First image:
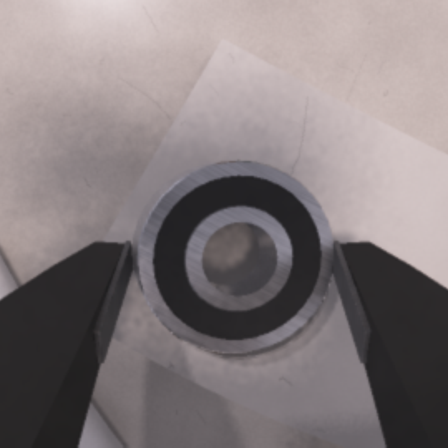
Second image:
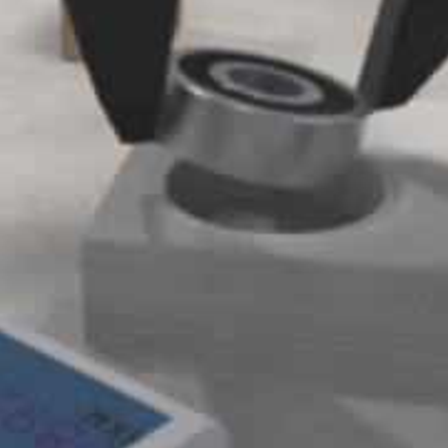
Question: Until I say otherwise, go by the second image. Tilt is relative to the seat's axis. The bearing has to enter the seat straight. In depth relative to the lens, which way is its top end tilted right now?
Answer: Away from the lens
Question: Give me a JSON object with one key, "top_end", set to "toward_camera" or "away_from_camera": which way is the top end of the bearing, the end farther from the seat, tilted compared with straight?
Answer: {"top_end": "away_from_camera"}
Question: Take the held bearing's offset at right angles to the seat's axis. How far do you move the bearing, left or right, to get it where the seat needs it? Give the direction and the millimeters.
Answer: 5.2 mm right
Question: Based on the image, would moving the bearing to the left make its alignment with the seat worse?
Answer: Yes
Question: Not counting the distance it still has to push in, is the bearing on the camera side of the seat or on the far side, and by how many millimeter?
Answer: On the far side, 5.0 mm.
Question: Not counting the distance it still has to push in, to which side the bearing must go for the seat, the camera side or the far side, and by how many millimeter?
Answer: To the camera side, 5.0 mm.
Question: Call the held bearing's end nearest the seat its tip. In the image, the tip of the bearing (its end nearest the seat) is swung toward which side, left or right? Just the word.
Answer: left
